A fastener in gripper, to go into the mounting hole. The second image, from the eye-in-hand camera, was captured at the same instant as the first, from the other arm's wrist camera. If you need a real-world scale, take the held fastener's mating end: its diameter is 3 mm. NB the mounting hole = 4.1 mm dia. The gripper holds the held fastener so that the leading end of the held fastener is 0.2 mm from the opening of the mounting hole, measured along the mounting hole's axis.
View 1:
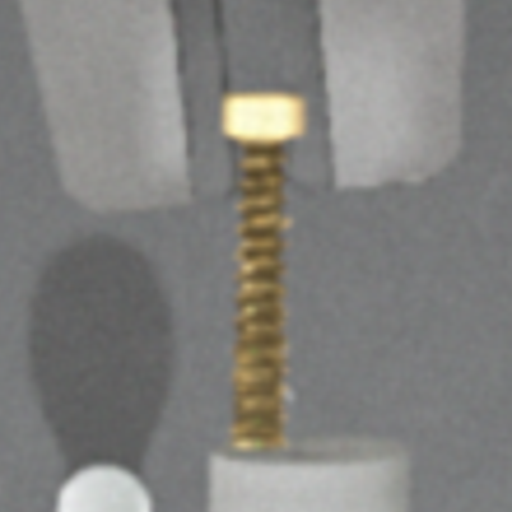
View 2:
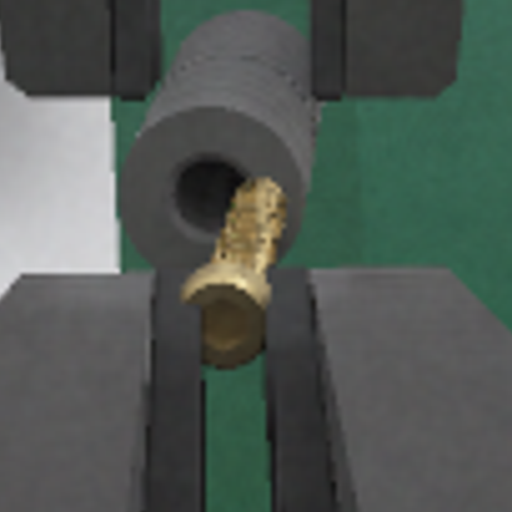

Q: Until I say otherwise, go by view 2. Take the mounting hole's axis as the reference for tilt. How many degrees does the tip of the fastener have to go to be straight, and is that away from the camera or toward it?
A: 2°, away from the camera
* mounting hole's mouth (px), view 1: [309, 449]
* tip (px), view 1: [257, 445]
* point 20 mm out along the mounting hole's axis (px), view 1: [307, 60]
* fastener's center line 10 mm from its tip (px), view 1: [261, 253]
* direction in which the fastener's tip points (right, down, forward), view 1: [-0.02, 0.99, 0.12]
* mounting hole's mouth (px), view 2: [211, 198]
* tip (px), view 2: [260, 204]
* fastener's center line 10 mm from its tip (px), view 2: [240, 265]
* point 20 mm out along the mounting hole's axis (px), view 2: [171, 322]
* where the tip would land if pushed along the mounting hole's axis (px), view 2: [260, 203]
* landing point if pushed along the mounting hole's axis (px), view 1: [257, 449]
